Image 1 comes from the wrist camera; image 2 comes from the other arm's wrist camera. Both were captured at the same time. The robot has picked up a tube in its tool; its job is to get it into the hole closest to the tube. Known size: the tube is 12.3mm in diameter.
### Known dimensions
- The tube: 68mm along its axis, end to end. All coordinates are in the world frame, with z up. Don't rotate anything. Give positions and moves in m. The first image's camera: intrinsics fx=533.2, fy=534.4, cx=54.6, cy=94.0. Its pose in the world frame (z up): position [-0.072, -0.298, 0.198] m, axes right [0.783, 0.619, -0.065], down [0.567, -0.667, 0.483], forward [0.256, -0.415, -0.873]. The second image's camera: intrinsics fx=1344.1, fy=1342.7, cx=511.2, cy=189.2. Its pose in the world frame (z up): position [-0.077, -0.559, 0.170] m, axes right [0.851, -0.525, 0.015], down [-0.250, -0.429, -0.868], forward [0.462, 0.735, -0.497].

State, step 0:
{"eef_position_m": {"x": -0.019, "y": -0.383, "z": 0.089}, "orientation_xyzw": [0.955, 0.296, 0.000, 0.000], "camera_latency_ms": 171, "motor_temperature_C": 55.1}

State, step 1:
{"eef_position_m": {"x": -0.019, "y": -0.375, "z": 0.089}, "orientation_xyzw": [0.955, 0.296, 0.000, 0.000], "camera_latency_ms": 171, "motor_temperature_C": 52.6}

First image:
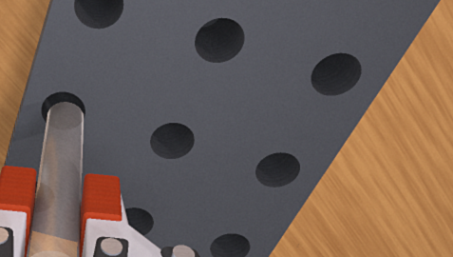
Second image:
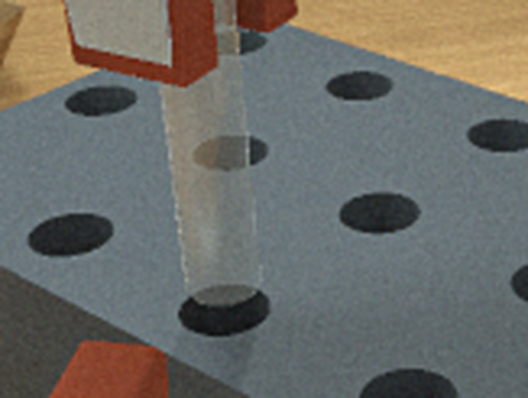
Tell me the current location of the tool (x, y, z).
{"x": -0.019, "y": -0.375, "z": 0.089}
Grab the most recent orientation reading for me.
[0.955, 0.296, 0.000, 0.000]
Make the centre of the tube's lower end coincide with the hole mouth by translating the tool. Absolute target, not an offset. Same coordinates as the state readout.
{"x": -0.020, "y": -0.376, "z": 0.085}
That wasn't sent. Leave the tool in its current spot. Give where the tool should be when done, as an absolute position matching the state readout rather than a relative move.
{"x": -0.019, "y": -0.375, "z": 0.089}
